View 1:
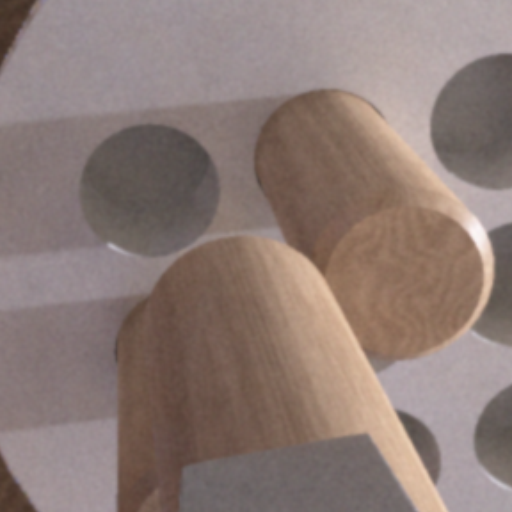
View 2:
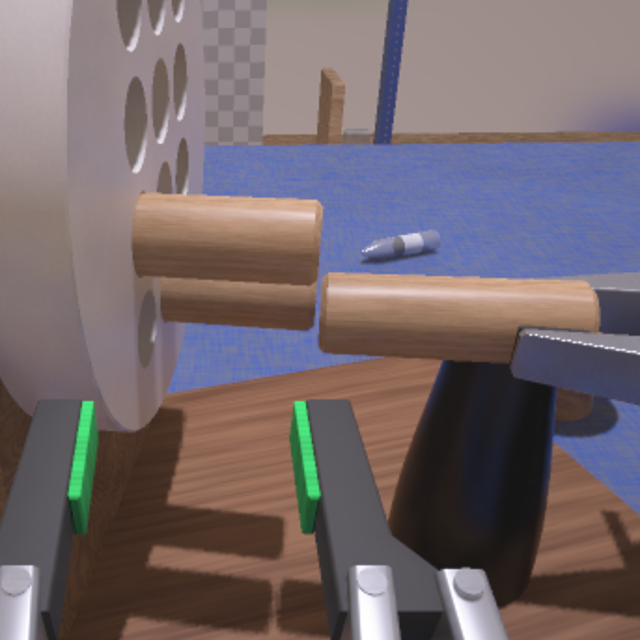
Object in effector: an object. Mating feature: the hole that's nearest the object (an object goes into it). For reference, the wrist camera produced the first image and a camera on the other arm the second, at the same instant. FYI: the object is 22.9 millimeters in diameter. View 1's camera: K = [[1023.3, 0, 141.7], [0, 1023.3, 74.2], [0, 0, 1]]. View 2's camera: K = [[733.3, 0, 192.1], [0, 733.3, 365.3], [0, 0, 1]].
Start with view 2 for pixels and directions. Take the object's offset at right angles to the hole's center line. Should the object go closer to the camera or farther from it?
Farther
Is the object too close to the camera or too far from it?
Too close
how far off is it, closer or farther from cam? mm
closer, 4 mm
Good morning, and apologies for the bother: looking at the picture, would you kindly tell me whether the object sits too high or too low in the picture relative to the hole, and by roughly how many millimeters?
Too high, by 8 mm
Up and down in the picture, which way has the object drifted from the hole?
Up
